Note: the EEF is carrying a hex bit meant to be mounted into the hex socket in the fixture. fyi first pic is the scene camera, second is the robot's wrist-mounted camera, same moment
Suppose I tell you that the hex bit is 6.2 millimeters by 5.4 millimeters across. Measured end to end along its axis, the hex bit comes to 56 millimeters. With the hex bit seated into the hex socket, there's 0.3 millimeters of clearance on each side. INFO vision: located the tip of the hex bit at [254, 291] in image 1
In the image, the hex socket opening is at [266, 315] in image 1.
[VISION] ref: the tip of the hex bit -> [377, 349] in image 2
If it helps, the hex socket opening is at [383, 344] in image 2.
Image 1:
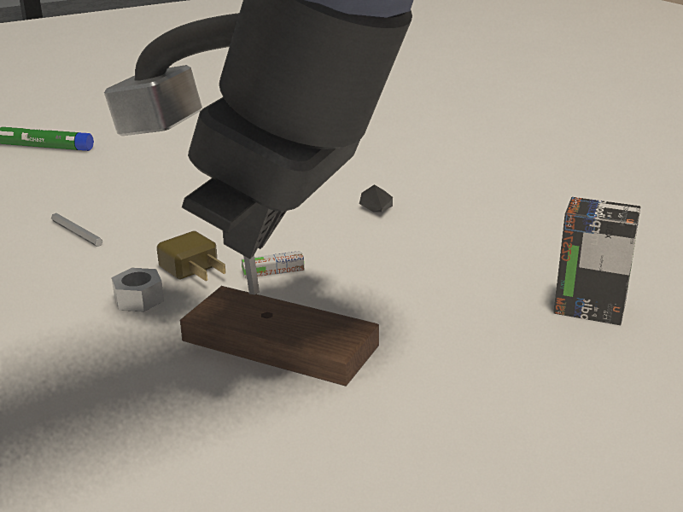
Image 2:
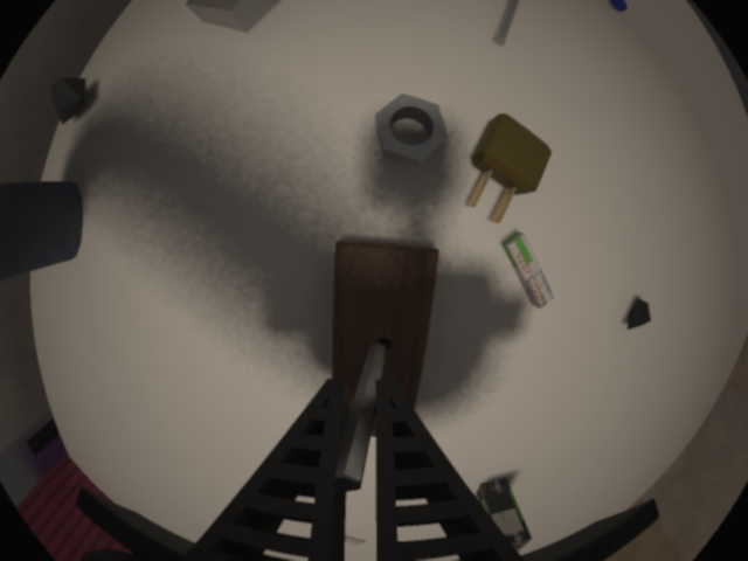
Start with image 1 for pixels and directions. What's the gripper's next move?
Tilt the hex bit's tail end 4° right and 5° farther from the camera, pivoting on its tip. Turn it 4° clockwise, as seen from its tail end. Shift the hex bit 5.8 mm right. Then slide it straight in.
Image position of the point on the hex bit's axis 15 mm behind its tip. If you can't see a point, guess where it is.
[250, 267]
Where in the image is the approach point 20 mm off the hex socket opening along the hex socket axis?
[265, 281]
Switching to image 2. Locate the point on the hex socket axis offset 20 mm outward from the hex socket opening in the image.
[385, 370]
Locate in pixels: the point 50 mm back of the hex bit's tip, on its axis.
[350, 462]
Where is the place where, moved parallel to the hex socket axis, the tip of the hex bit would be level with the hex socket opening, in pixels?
[377, 333]
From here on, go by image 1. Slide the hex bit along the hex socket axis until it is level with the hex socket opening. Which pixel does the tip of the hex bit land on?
[255, 315]
